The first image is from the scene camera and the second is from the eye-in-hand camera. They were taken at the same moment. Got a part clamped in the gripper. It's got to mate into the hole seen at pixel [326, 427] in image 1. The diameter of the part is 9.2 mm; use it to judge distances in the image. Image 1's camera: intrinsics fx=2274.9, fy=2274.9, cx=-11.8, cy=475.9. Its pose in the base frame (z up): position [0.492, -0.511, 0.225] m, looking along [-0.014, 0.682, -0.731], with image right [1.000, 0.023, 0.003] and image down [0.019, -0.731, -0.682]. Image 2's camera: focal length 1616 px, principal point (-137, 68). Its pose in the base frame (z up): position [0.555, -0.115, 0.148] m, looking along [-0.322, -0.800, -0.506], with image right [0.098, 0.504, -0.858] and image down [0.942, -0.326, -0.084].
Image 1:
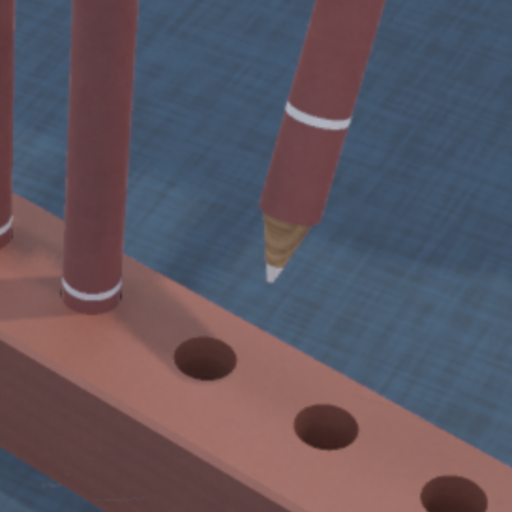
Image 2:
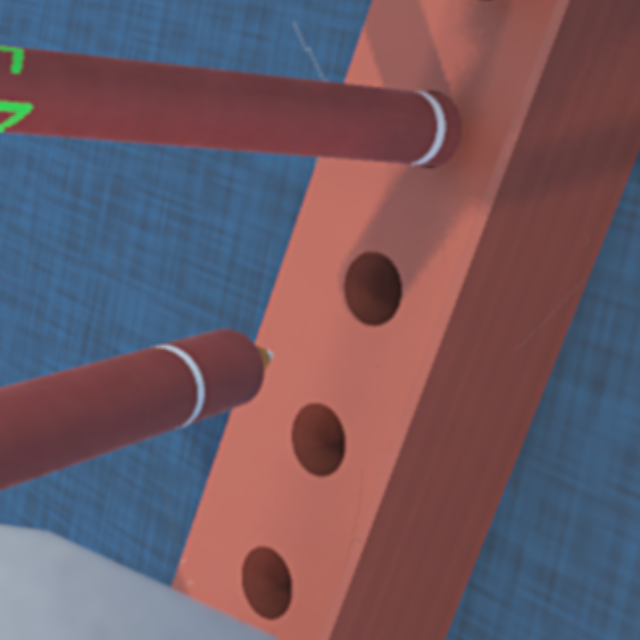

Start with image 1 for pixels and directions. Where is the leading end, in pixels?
(270, 280)
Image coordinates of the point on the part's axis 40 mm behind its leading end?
(344, 22)
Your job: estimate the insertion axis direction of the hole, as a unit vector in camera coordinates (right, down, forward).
[0.00, 0.68, 0.73]
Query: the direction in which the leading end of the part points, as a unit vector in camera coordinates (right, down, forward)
[-0.20, 0.85, 0.48]
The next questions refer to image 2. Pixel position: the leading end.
(269, 354)
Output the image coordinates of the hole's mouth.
(318, 439)
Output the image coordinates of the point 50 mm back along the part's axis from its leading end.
(49, 423)
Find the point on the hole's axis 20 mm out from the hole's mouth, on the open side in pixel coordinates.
(205, 444)
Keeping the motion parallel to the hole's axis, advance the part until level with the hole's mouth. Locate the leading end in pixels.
(372, 354)
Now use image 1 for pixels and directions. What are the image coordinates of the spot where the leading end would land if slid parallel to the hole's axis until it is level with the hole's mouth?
(259, 369)
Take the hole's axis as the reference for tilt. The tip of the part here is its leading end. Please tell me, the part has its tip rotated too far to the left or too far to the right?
Too far to the left.
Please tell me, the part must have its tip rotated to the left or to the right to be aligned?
To the right.
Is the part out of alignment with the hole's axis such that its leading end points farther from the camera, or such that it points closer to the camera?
Closer
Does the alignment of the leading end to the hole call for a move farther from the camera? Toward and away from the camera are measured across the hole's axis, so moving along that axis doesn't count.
No
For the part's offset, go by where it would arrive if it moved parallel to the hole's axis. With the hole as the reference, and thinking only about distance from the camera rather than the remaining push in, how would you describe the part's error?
Further from the camera than the target
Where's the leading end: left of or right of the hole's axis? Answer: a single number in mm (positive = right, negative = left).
-11.1
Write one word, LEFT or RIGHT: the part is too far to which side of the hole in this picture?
LEFT
